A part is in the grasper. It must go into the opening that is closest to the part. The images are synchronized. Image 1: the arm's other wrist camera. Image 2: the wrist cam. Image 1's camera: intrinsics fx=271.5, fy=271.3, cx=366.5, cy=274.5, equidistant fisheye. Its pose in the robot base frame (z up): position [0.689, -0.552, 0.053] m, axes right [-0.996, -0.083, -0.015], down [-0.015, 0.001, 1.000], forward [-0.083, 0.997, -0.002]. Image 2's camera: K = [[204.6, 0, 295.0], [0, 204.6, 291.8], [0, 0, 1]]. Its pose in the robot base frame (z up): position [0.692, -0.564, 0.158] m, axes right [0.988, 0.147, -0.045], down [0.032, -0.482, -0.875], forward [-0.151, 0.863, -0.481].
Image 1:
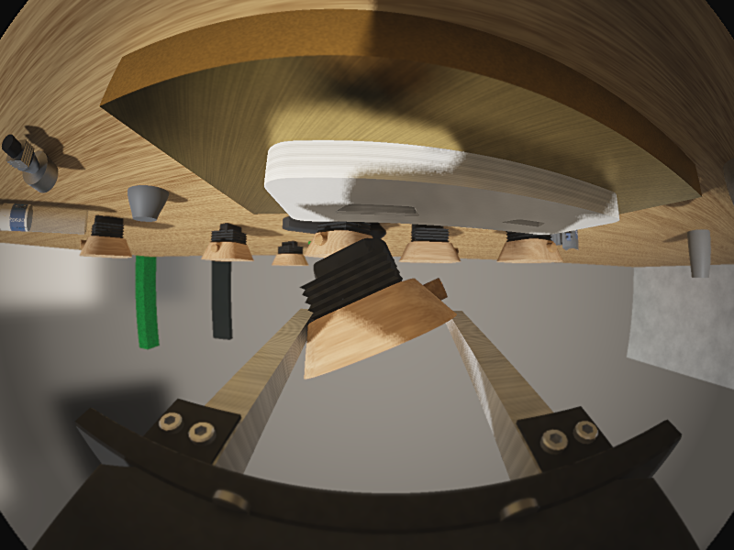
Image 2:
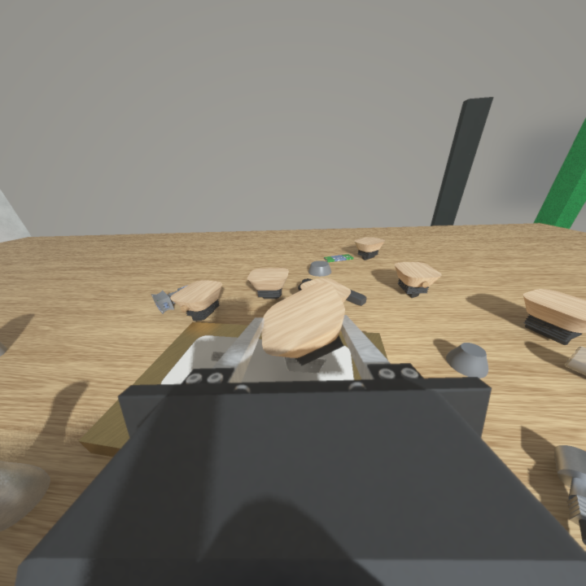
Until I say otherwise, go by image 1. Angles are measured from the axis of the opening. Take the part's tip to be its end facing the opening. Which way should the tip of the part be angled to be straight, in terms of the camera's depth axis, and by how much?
Toward the camera, 12°

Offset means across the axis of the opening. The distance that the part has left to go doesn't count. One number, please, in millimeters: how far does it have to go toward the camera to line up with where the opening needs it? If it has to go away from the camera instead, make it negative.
+2 mm

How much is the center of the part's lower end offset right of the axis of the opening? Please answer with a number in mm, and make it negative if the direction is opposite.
-14

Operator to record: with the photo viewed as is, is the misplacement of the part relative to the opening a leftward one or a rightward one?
Leftward

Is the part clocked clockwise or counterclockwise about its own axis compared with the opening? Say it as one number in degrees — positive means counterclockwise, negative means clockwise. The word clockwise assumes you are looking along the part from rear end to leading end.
16

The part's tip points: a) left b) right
a

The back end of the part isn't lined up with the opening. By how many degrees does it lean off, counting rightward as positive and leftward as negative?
+24°
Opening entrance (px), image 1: (379, 210)
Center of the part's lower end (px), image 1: (343, 254)
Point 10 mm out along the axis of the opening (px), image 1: (379, 235)
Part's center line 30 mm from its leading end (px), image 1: (374, 324)
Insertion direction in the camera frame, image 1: [0.02, -1.00, 0.00]
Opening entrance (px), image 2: (303, 363)
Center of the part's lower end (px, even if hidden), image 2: (321, 346)
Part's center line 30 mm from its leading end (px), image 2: (304, 322)
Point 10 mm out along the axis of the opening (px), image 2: (303, 354)
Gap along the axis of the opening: 18 mm
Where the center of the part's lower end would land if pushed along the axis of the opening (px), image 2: (320, 362)
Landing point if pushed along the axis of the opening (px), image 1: (344, 210)

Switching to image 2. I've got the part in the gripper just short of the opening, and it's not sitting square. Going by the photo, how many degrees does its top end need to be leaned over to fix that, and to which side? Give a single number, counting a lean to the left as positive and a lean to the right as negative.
-24°

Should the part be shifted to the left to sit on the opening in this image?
Yes

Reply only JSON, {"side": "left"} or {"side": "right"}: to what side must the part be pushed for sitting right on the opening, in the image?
{"side": "left"}
